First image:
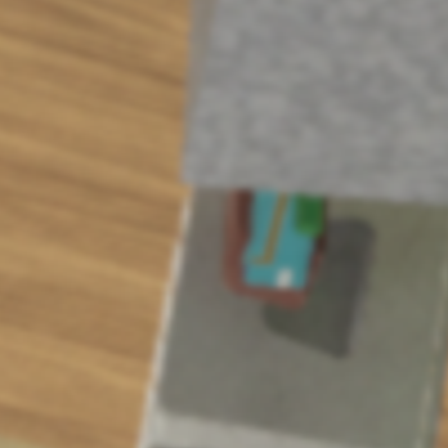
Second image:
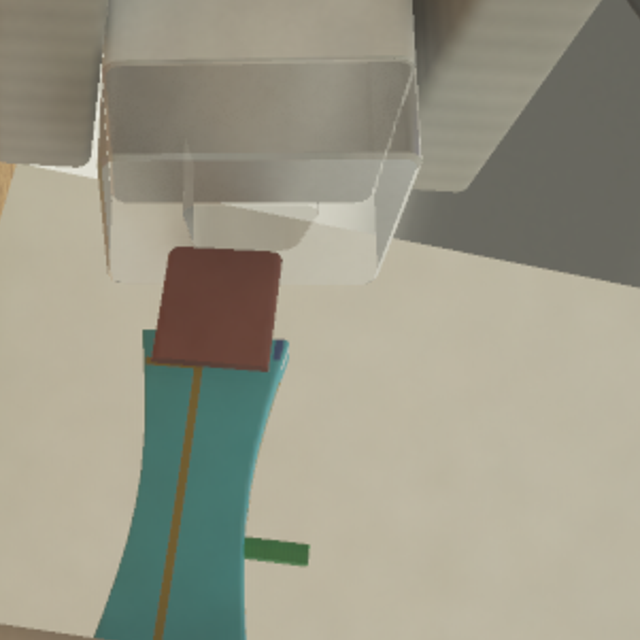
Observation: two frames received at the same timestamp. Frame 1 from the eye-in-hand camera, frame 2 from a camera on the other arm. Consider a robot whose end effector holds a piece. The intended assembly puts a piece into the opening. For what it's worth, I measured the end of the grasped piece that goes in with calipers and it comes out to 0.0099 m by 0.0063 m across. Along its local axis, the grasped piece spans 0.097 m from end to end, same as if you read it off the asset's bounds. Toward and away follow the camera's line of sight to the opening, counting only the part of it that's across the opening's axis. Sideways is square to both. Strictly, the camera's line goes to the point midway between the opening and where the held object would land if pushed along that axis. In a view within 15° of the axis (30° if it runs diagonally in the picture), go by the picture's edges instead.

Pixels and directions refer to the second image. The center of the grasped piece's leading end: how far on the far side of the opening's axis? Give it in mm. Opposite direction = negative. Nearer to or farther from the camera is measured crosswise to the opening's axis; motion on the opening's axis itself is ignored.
4
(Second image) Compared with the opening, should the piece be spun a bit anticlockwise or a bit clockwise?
clockwise
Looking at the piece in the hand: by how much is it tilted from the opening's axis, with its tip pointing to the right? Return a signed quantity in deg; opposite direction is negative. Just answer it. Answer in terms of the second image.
7
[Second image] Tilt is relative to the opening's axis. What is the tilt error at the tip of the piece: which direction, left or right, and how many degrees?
Right, 7°
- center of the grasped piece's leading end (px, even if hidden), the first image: (264, 248)
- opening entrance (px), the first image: (318, 281)
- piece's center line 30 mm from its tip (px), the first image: (322, 61)
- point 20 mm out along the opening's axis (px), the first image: (354, 202)
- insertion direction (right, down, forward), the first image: [0.01, 0.21, 0.98]
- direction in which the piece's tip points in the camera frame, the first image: [-0.01, 0.33, 0.94]
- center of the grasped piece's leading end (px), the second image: (227, 265)
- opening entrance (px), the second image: (247, 228)
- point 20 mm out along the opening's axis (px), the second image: (247, 449)
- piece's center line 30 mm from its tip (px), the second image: (179, 593)
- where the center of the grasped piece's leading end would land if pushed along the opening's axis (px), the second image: (227, 254)
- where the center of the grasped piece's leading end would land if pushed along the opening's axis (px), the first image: (263, 252)
